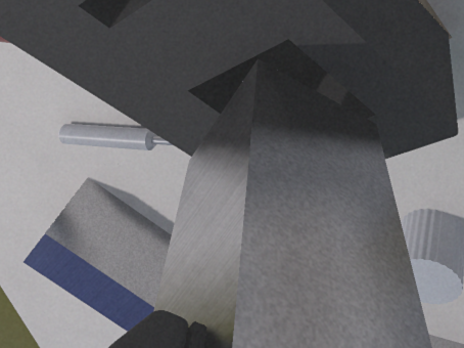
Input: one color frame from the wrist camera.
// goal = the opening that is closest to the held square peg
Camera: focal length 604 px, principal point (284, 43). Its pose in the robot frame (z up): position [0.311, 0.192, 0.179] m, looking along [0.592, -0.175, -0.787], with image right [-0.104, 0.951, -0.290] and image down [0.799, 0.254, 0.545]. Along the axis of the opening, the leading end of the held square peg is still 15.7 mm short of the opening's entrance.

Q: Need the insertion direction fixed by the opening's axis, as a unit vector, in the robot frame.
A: [-0.21, -0.20, -0.96]

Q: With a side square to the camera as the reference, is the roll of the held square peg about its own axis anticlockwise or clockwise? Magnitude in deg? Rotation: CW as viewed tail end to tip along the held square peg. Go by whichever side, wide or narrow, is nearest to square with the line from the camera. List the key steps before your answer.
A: Across its tip, its midline runs from (222, 111) to (337, 171)
Square to the camera, that would run from (213, 142) to (349, 143)
So it's rolled about 31° clockwise
Answer: clockwise, 31 degrees

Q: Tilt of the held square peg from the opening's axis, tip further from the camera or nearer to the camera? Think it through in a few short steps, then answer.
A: If it were straight, the held square peg would be seen about 58° from end-on
It's seen about 35° from end-on
Its tail end leans 58 - 35 = 23° nearer to the camera, so its tip points further from the camera
Answer: further

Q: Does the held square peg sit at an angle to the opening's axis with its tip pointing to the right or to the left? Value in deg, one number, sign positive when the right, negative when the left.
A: -4

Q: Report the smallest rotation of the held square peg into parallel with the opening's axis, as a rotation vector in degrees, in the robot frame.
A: [4, 22, -6]

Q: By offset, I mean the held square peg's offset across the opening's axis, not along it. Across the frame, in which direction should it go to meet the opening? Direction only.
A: left

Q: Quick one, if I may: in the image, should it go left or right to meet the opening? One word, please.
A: left

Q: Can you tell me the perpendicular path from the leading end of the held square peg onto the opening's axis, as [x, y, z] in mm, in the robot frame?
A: [3.3, -1.5, -0.4]

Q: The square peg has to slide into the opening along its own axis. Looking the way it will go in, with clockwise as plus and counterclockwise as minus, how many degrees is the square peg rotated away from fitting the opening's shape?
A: -18°

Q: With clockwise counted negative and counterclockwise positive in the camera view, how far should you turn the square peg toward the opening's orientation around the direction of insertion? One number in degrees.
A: -18°

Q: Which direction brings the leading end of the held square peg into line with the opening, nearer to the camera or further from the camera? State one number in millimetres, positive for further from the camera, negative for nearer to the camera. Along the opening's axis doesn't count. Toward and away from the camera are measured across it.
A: 3.3

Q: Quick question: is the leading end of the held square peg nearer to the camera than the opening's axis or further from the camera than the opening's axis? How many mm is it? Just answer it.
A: nearer, 3.3 mm

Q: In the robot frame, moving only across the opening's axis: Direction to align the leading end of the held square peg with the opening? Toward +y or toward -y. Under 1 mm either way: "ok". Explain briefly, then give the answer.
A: Move to the right ≈ -1.4 mm, along [-0.01, 0.98, -0.21]
Move further from the camera ≈ 3.3 mm, along [0.98, -0.04, -0.20]
y: -1.4 × 0.98 + 3.3 × -0.04 = -1.5 mm
Answer: -y

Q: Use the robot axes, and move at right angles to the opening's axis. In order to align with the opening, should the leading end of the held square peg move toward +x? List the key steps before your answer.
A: Move to the right ≈ -1.4 mm, along [-0.01, 0.98, -0.21]
Move further from the camera ≈ 3.3 mm, along [0.98, -0.04, -0.20]
x: -1.4 × -0.01 + 3.3 × 0.98 = 3.2 mm
Answer: yes
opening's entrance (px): (281, 102)
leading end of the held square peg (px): (281, 142)
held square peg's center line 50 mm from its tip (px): (280, 289)
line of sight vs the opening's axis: 54 degrees
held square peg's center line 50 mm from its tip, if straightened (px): (256, 338)
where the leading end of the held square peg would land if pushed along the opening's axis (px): (287, 96)
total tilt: 23 degrees
